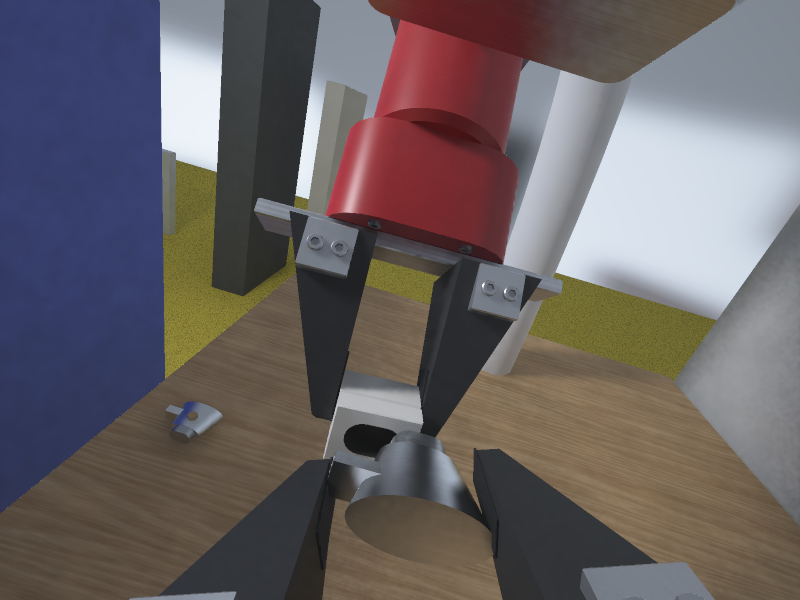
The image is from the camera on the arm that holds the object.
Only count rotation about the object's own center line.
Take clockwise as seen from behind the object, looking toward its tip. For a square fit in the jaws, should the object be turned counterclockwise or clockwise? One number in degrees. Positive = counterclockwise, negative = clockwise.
21
